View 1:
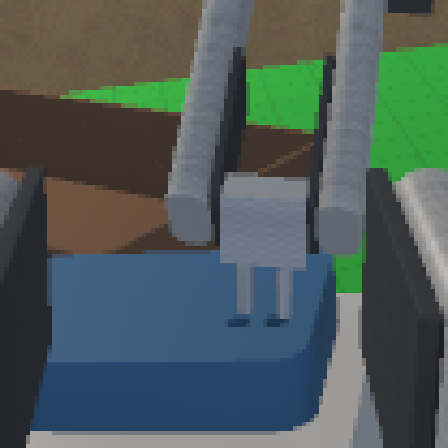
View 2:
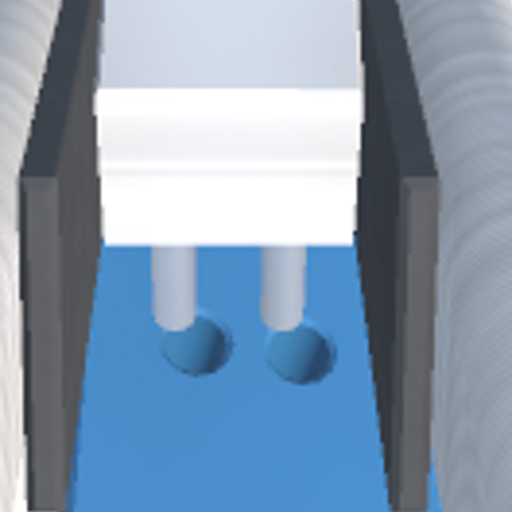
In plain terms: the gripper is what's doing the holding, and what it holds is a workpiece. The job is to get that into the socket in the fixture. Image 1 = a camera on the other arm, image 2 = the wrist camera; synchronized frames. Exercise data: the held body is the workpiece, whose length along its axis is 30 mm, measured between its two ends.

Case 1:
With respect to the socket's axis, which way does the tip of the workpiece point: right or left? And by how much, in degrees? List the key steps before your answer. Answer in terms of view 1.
Tip at (264, 311)
30 mm back along its center line: (266, 187)
If it were straight, that would be at (248, 176)
The difference has a component of 16.2 px right
At about 5.05 px/mm, that's 16.2 / 5.05 = 3.2 mm
Its upper end leans asin(3.2 / 30) = 6° that way, so its tip points left
Answer: 6° left
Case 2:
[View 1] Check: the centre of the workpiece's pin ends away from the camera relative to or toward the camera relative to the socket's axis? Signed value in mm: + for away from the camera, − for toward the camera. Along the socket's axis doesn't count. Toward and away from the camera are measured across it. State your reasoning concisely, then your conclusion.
View 1: tip at (264, 311), socket at (257, 321)
View 2: tip at (228, 313), socket at (248, 345)
Let g be the gap along the axis, d the offset away from view 1's camera, and s the offset to the right in view 1
s ≈ 1.7 mm
In view 1 it looks 1.8 mm out along the axis: 0.9 g + 0.43 d = 1.8
In view 2 it looks 1.7 mm out along the axis: 0.45 g - 0.79 d - 0.42 s = 1.7
Solving: g = 2.7 mm, d = -1.5 mm
Answer: -1.5
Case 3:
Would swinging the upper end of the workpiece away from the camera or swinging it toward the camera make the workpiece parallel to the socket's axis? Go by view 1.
away
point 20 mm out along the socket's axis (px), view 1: (246, 233)
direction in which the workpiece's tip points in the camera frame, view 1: [0.00, 0.88, 0.48]
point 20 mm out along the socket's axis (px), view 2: (292, 218)
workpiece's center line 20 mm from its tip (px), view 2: (229, 141)
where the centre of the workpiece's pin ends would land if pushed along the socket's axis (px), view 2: (223, 329)
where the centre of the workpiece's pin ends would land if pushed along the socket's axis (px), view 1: (265, 323)
